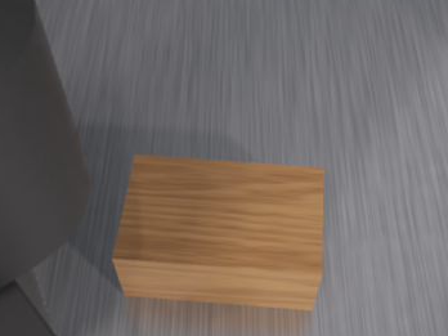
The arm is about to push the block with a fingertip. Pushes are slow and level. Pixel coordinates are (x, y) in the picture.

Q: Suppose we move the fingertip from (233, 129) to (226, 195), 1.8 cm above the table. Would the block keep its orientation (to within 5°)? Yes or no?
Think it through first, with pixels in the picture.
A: In the picture, it goes mostly down.
The center of mass is at (223, 232). Projected to the push's height, it's at (223, 221).
The push's line passes through the center of mass.
Pushing down, through the center of mass, slides it with almost no turn.
Answer: Yes
